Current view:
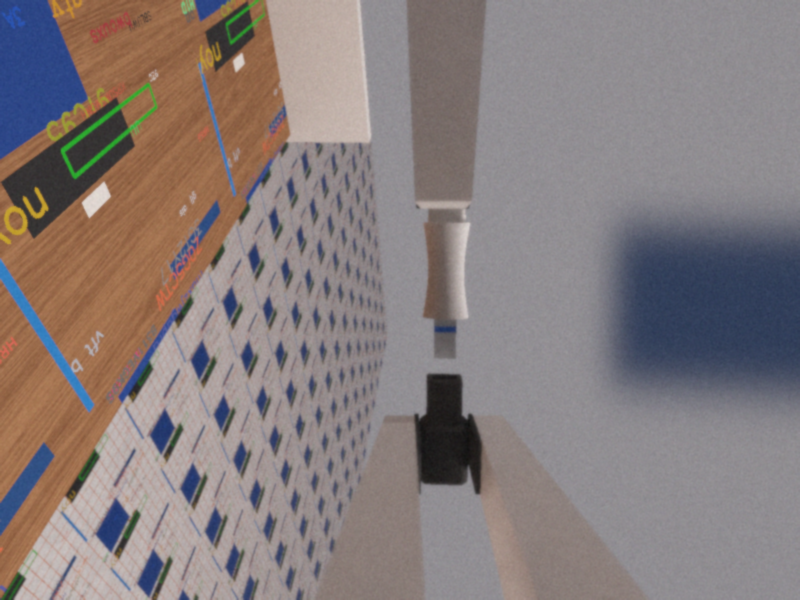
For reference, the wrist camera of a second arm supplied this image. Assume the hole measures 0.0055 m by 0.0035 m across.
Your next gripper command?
It's lined up and straight, so slide it straight in.

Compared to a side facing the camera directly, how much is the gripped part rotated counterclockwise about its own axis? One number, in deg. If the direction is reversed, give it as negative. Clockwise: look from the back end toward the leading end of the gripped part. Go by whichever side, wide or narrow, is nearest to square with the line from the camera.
1
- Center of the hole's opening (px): [444, 377]
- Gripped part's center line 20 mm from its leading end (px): [445, 268]
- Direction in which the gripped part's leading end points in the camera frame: [0.00, 0.99, 0.15]
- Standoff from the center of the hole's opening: 4.6 mm
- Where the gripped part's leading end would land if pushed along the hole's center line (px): [444, 377]
